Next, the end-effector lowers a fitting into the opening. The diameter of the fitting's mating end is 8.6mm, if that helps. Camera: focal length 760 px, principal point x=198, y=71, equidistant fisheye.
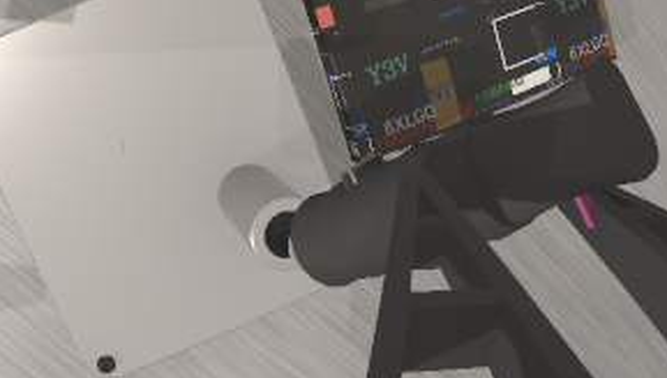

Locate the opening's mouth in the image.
x=288, y=234

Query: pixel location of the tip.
x=306, y=248

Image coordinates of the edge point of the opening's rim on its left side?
x=265, y=235

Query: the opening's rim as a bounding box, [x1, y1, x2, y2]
[265, 211, 311, 257]

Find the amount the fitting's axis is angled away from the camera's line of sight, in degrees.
34°

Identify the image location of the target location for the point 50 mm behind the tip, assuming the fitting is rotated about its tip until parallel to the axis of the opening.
x=412, y=351

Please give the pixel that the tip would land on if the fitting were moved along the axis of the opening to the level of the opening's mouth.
x=289, y=232

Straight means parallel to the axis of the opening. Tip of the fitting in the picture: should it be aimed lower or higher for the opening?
higher

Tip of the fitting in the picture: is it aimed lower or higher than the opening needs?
lower

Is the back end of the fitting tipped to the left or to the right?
right
